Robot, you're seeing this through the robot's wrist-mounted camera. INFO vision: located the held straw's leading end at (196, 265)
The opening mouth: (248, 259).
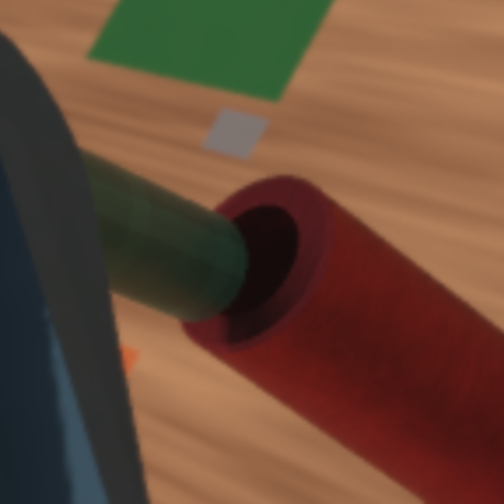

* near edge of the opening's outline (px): (283, 284)
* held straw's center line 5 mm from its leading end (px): (157, 248)
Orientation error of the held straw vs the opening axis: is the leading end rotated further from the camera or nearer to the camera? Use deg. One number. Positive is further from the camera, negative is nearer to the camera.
18
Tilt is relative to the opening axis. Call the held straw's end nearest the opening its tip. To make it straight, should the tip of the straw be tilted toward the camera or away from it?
The tip should be tilted 18° toward the camera.
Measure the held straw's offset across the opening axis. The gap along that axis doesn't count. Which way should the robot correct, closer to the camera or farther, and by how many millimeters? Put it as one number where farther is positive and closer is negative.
-2.3 mm
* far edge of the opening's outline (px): (215, 236)
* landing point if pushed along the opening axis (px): (209, 275)
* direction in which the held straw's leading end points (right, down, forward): [0.66, 0.33, 0.68]
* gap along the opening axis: 1.4 mm
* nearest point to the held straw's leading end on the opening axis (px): (235, 249)
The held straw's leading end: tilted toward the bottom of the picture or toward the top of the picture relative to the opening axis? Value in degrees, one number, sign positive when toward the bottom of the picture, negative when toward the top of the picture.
-7
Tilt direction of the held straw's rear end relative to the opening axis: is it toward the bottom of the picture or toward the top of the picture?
down
